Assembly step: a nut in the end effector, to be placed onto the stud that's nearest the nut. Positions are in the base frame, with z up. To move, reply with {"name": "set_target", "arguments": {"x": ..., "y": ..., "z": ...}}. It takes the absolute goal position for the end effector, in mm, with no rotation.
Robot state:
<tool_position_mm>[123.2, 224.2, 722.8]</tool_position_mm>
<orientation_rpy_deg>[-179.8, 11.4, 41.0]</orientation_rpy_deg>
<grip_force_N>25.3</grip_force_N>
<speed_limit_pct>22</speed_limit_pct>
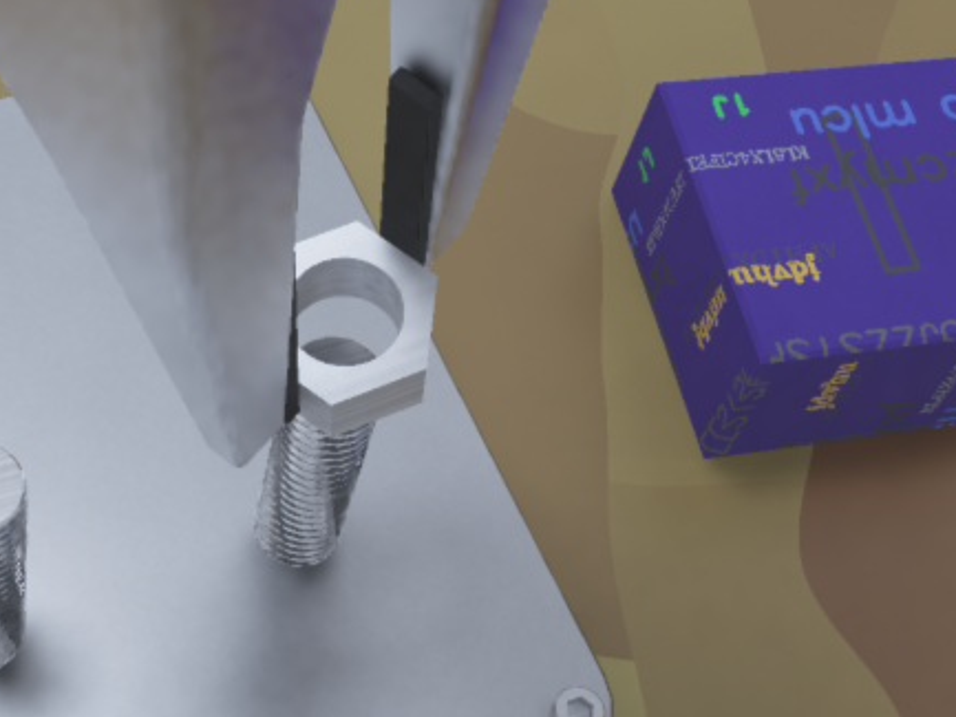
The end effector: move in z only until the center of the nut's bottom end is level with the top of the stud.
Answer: {"name": "set_target", "arguments": {"x": 123.2, "y": 224.2, "z": 717.7}}
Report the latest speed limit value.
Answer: 22%
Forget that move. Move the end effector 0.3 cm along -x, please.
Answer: {"name": "set_target", "arguments": {"x": 120.2, "y": 224.2, "z": 722.8}}
